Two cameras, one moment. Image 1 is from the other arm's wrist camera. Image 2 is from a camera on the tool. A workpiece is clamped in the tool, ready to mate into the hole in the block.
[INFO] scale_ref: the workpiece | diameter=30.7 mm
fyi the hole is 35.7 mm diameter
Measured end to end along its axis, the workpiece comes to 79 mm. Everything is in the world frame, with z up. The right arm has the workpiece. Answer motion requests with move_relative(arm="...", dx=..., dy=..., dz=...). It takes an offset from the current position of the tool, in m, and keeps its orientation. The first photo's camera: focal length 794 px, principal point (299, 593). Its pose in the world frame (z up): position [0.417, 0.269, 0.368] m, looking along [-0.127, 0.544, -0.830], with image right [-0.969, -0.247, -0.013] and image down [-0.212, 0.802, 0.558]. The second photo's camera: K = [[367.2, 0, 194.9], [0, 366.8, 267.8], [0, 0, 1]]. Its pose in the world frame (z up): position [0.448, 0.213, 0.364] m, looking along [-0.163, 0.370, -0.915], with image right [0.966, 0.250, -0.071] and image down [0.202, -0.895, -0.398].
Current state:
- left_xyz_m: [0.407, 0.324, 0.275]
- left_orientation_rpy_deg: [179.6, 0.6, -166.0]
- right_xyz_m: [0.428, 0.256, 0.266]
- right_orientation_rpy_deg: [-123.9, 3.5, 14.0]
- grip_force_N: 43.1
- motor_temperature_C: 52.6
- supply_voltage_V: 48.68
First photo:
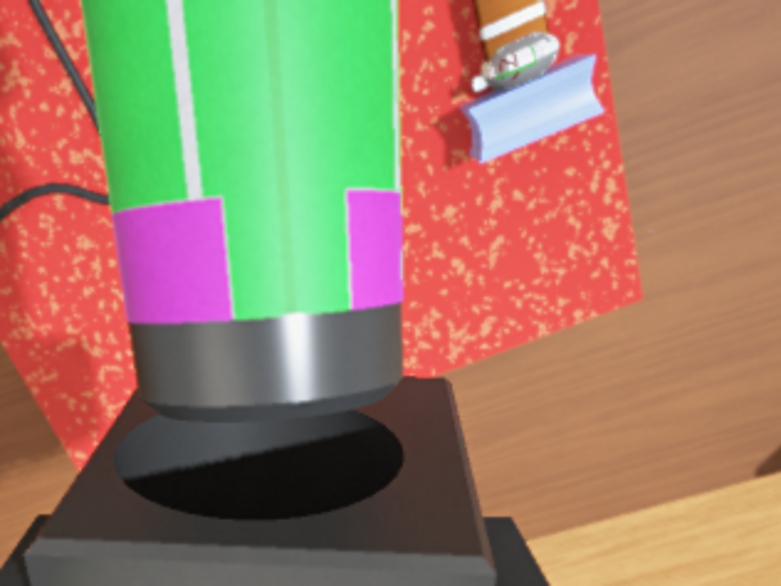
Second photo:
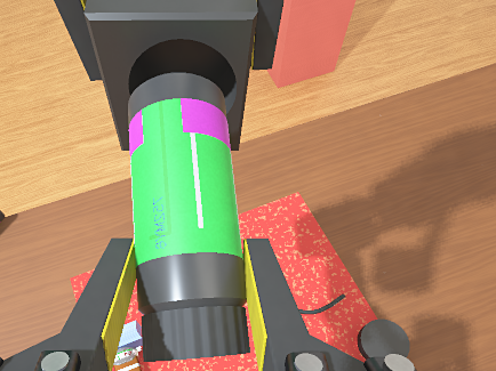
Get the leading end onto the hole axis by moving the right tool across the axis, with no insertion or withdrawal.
move_relative(arm="right", dx=0.002, dy=0.000, dz=-0.002)
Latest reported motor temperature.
52.6 C
